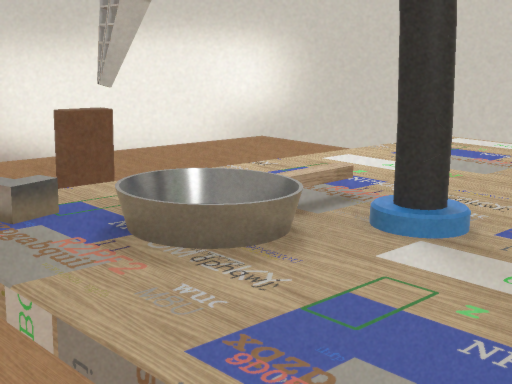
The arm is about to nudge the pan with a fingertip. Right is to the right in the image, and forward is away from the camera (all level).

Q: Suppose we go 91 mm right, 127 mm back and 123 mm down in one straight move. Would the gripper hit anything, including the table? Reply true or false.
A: true
